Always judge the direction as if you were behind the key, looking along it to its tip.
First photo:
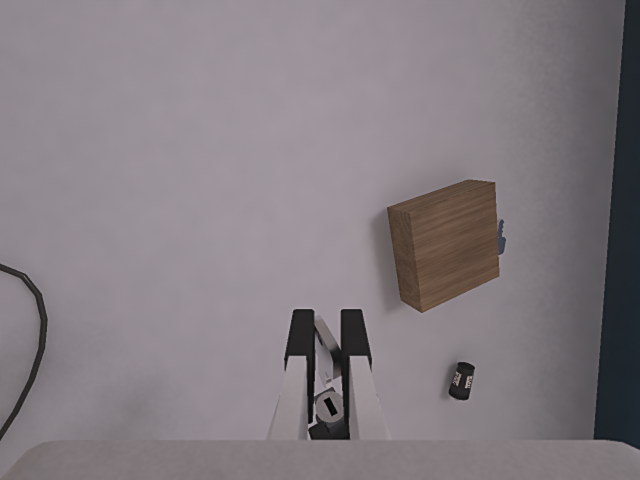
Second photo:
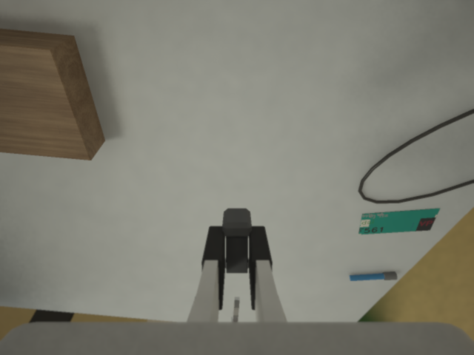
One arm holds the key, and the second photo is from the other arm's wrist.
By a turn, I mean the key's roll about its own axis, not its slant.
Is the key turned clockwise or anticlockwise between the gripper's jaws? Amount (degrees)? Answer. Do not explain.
26.8° anticlockwise
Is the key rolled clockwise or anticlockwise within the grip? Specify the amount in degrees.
26.8° anticlockwise
